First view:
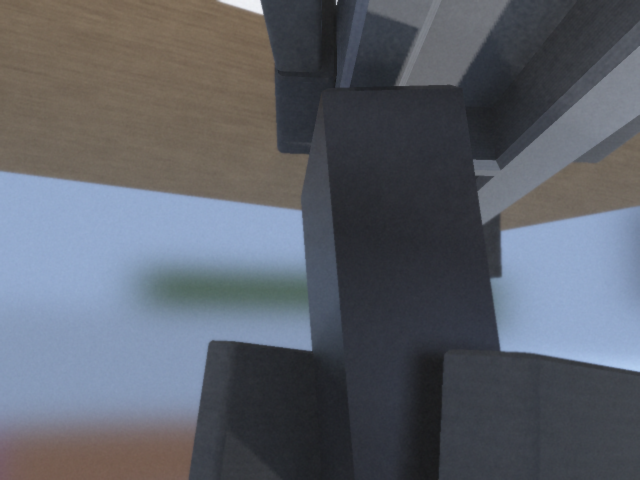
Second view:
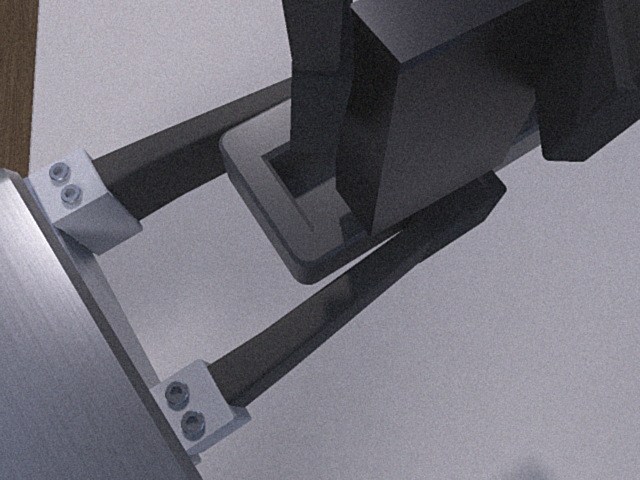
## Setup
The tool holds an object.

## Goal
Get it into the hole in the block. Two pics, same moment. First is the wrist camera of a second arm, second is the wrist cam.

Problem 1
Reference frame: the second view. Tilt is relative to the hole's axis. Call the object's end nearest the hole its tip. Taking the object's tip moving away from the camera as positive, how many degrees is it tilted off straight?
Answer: -4°
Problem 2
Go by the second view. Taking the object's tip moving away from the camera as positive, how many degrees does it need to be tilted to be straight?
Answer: 4°
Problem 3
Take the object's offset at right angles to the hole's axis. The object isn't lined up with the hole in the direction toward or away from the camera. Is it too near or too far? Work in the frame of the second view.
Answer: Too near
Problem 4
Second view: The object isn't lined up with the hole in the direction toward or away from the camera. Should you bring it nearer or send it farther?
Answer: Farther
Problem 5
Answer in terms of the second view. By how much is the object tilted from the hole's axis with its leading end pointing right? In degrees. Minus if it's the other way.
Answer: 3
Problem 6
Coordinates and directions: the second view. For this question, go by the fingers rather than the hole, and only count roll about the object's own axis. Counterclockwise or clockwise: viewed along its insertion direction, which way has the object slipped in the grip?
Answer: It has slipped counterclockwise in the grip.
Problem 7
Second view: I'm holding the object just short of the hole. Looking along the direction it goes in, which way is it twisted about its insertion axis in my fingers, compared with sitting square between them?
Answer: Counterclockwise
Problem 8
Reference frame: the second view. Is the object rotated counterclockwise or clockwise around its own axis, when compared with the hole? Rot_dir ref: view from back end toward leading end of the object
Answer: clockwise
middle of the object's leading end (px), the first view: [361, 149]
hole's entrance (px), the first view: [480, 106]
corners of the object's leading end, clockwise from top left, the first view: [328, 87], [450, 84], [381, 187], [305, 190]
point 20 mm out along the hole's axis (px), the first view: [490, 239]
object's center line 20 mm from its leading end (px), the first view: [374, 281]
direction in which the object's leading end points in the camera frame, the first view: [-0.08, -0.98, 0.20]
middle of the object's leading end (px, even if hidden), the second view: [418, 178]
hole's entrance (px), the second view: [364, 148]
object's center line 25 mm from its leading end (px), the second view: [437, 115]
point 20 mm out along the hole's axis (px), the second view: [372, 105]
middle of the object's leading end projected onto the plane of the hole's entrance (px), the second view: [414, 187]
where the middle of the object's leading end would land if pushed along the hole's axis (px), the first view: [361, 117]
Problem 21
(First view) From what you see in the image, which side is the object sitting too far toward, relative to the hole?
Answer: The left
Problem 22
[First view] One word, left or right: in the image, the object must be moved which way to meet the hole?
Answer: right
